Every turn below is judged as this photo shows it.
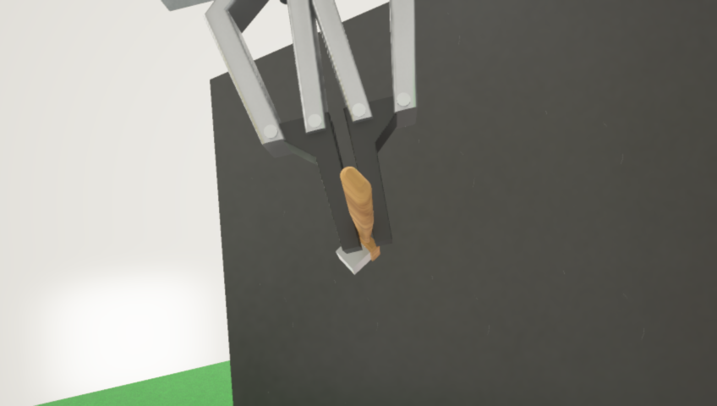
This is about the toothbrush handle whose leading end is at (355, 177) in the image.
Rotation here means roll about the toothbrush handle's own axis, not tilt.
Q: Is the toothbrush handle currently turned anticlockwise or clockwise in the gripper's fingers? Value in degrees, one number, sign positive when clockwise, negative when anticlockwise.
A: -30
